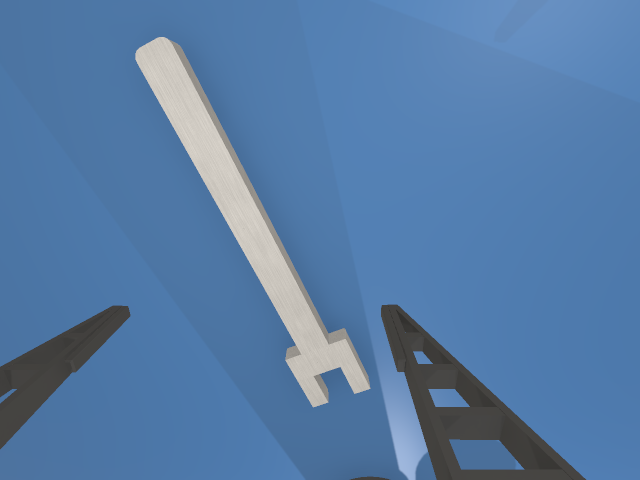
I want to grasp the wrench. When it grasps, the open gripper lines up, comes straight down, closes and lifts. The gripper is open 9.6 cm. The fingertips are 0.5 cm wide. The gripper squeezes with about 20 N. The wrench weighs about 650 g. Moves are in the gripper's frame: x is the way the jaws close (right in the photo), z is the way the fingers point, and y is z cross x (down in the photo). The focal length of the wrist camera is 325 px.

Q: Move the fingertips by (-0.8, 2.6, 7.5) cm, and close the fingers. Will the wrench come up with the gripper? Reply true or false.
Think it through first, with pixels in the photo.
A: Open fingertips: (192, 279) and (345, 279)
Their height above the table: 2.4 cm
Way in: clear.
Between the pads: nothing. They close 1.1 cm short of it.
Answer: false

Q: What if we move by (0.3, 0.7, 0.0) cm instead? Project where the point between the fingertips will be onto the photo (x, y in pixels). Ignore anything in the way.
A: (263, 325)

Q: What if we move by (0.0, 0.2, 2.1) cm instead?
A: (264, 288)

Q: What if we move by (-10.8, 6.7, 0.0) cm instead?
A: (31, 436)

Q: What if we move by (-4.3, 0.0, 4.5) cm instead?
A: (187, 262)

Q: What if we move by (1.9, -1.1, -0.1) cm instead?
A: (305, 285)

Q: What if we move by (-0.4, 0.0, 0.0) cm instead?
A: (244, 310)

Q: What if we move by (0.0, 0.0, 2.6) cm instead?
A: (266, 279)

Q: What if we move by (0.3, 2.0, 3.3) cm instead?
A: (277, 307)
